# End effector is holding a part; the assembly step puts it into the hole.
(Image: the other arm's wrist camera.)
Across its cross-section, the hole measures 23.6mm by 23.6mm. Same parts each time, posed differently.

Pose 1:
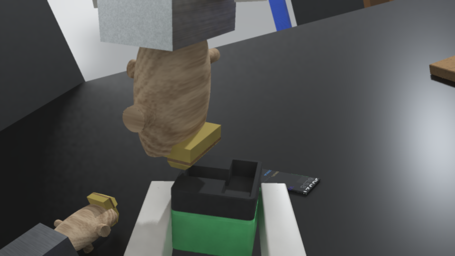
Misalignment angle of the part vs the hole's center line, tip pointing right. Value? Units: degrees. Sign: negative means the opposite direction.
0
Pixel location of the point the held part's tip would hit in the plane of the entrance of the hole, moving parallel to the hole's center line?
(176, 169)

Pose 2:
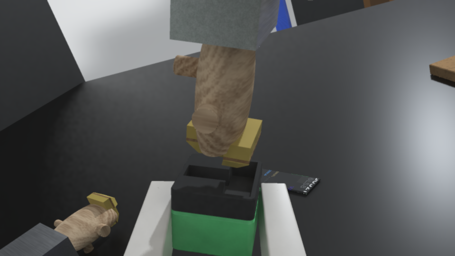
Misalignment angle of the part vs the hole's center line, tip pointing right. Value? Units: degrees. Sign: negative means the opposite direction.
-2
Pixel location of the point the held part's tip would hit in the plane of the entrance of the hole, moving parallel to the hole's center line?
(220, 173)

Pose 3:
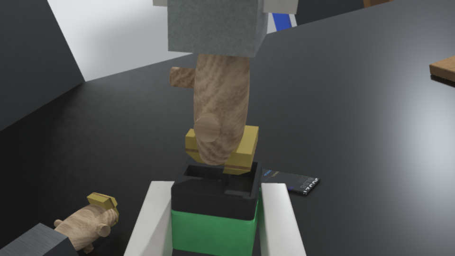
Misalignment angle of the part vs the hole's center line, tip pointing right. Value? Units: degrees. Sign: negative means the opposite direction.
0
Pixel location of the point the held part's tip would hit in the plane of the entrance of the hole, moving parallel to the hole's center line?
(219, 174)

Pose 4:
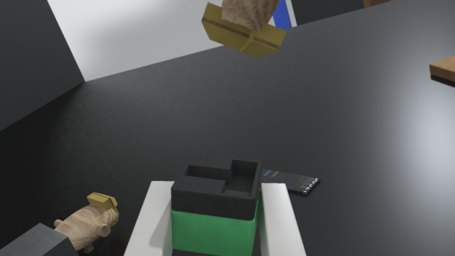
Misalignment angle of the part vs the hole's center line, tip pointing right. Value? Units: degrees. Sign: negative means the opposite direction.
-18
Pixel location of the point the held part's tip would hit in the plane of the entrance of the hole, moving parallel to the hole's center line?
(226, 173)

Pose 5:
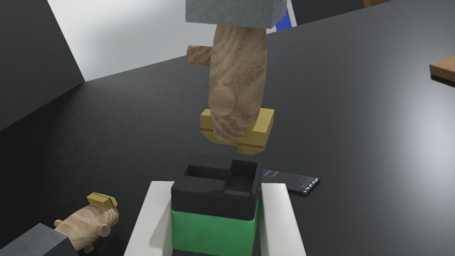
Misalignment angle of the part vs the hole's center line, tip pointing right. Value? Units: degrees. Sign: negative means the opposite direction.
-1
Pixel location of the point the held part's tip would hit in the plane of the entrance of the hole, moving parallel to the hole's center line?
(233, 172)

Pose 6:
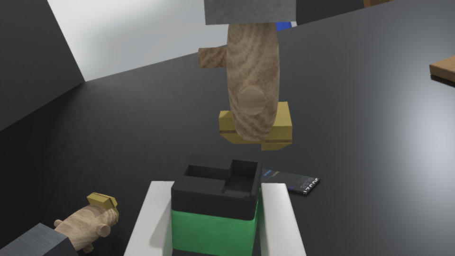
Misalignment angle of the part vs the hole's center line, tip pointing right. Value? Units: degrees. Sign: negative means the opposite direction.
5
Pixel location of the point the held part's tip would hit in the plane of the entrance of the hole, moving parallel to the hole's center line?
(252, 174)

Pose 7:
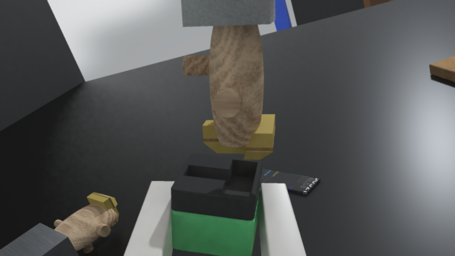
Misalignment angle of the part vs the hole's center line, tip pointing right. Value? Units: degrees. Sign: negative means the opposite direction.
4
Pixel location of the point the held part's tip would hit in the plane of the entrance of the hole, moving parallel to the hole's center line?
(238, 177)

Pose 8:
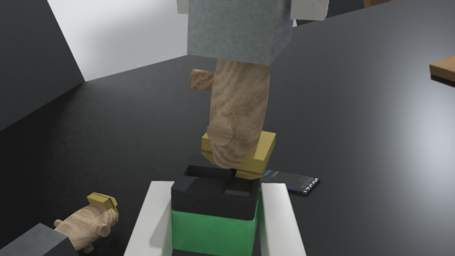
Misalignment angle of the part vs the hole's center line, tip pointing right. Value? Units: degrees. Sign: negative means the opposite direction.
-2
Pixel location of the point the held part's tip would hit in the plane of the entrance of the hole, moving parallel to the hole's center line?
(234, 173)
